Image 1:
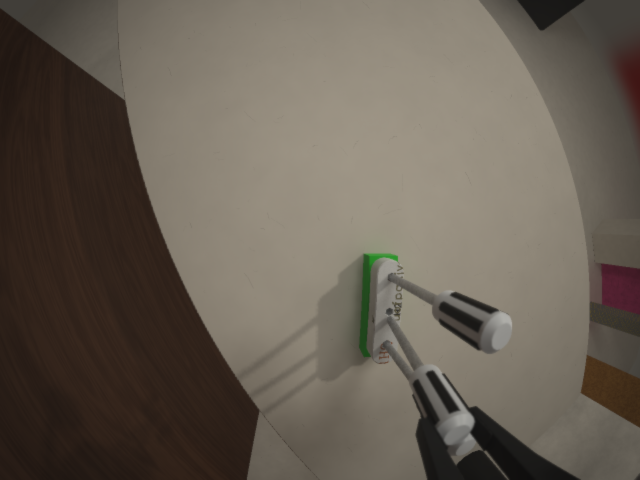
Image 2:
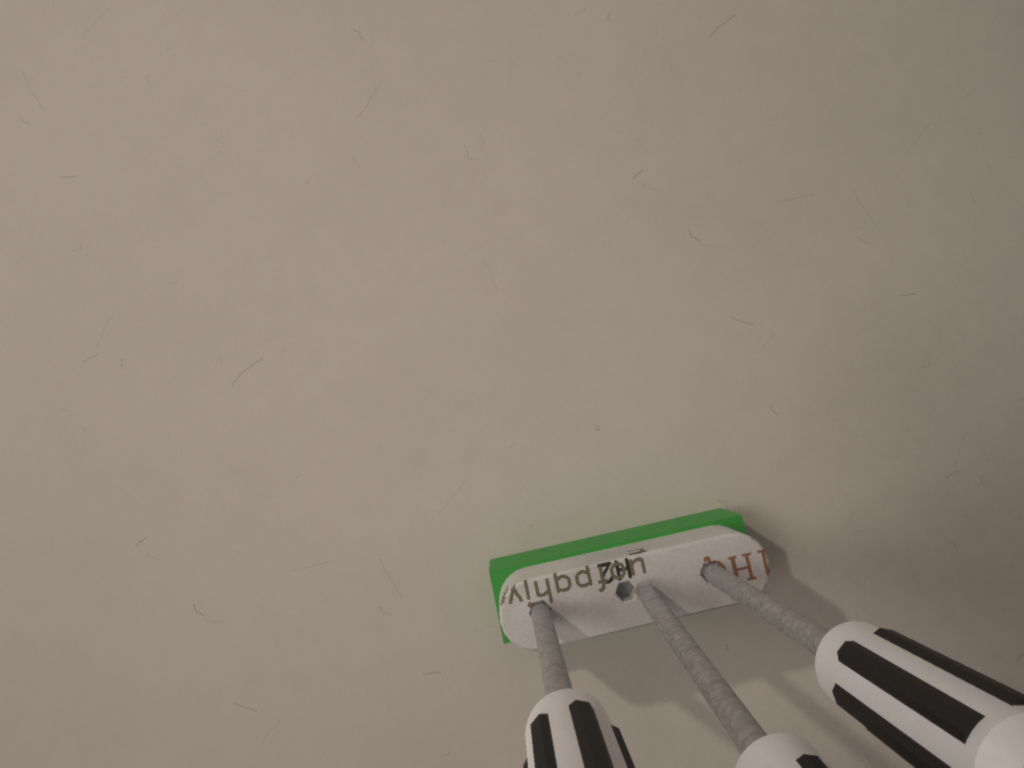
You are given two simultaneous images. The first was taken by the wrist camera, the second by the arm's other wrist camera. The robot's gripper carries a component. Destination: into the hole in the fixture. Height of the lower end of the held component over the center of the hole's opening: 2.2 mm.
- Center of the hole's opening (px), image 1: [389, 312]
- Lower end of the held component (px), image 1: [389, 319]
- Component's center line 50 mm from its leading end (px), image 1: [406, 346]
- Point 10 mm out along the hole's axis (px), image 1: [393, 316]
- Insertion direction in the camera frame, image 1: [-0.08, -0.05, 1.00]
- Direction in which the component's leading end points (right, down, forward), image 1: [0.05, -0.05, 1.00]
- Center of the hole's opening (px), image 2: [626, 591]
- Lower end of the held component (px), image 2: [643, 589]
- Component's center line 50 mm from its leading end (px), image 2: [700, 669]
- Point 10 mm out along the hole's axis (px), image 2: [633, 600]
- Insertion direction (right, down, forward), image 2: [-0.03, 0.09, 1.00]
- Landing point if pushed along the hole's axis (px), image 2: [641, 587]
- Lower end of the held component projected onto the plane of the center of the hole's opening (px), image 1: [389, 318]

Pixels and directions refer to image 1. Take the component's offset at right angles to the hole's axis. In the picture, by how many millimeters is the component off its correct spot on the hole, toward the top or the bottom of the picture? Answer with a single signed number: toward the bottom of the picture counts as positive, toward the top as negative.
+5.2 mm

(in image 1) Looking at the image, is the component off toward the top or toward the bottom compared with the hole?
It's off toward the bottom of the image.

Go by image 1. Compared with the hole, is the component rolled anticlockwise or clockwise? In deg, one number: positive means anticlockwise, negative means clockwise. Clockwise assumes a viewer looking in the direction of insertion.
0.7

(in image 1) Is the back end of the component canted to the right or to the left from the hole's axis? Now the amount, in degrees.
Left, 7.5 deg

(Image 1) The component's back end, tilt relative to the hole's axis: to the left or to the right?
Left
